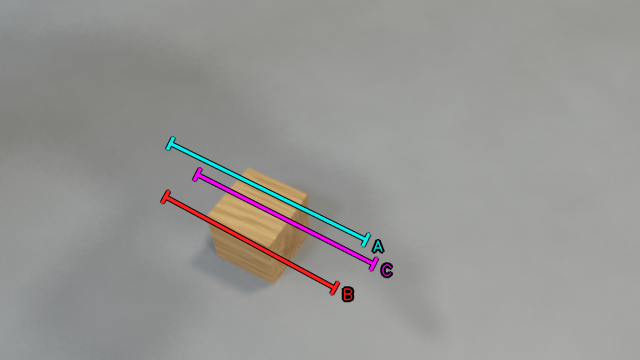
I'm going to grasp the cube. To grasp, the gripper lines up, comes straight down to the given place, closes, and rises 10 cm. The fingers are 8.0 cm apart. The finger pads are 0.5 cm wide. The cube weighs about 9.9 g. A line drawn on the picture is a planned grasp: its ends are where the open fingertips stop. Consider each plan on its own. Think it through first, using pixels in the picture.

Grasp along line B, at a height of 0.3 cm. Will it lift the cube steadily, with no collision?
Open fingertips: (165, 196) and (334, 288)
Way in: clear.
The fingers overlap it by 2.3 cm from their tips.
Width at the pads: 2.4 cm
Once gripped, the pads press on it head-on.
Weight: about 9.9 g
Center of mass: (261, 226), 0.3 cm horizontally from the middle of where it's gripped
The pads can hold that.
Answer: Yes

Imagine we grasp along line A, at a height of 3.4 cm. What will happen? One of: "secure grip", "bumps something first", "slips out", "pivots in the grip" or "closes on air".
Open fingertips: (170, 143) and (365, 239)
Way in: clear.
Between the pads: nothing. They close 0.9 cm short of it.
Answer: closes on air
